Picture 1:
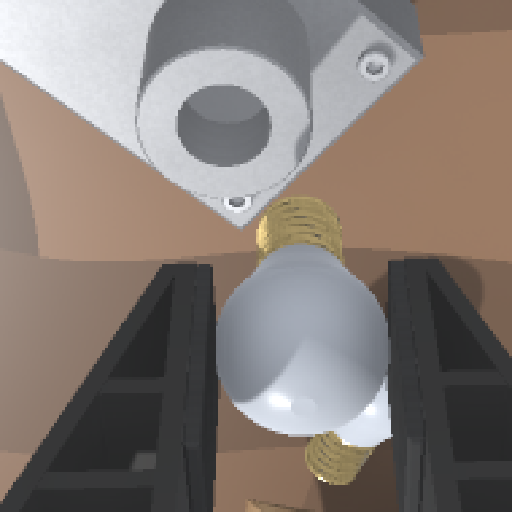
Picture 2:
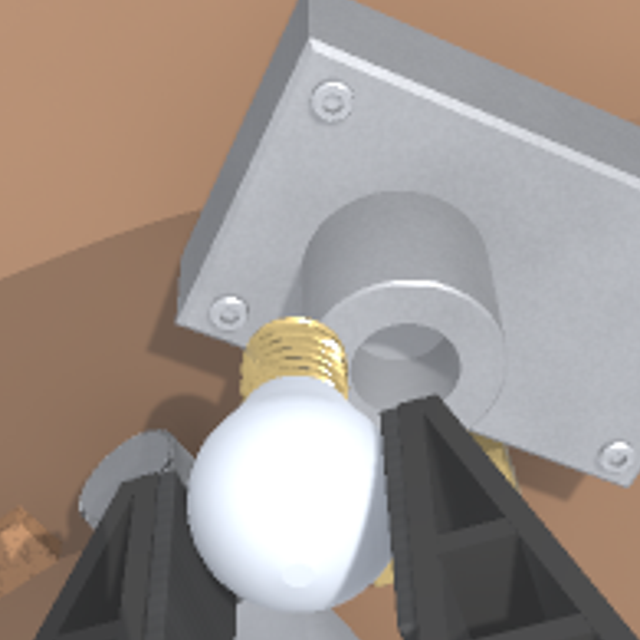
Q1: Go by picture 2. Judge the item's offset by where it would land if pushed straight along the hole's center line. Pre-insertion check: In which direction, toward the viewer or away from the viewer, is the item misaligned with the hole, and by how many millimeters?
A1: Toward the viewer, 9 mm
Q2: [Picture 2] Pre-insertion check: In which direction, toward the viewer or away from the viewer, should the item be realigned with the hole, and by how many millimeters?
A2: Away from the viewer, 9 mm
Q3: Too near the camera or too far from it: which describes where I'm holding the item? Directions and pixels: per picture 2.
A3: Too near the camera.
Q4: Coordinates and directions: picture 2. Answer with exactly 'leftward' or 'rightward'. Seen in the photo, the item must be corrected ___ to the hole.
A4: rightward
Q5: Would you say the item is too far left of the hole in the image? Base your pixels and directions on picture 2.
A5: Yes
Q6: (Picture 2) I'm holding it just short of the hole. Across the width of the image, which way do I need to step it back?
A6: To the right.
